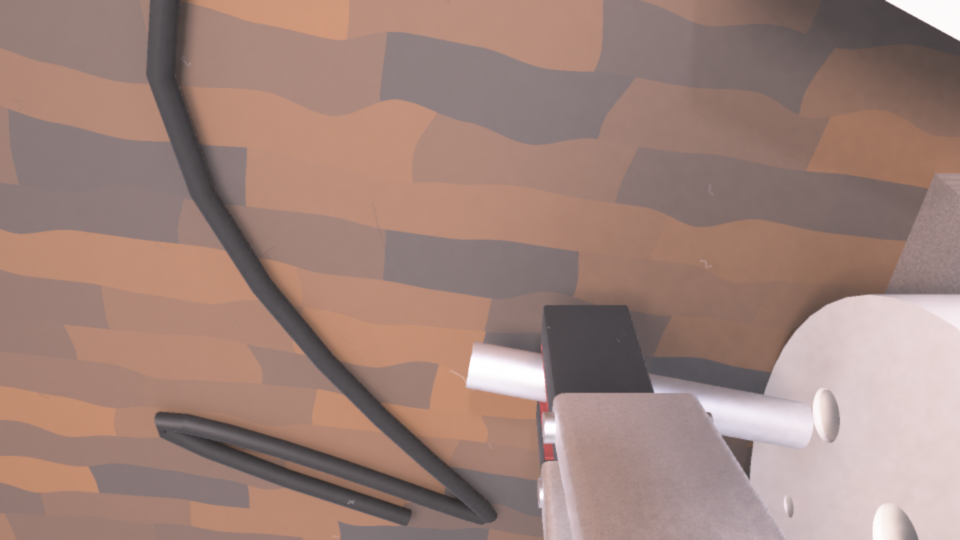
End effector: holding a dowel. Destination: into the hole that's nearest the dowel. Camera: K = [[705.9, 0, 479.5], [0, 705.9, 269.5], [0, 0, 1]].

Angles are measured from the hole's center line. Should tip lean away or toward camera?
toward
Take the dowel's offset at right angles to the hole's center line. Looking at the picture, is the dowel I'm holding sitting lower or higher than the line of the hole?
lower
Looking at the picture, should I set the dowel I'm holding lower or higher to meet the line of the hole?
higher
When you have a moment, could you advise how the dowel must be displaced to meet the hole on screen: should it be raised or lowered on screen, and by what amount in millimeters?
Raised, 2.2 mm
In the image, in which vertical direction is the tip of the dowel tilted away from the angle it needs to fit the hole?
Down
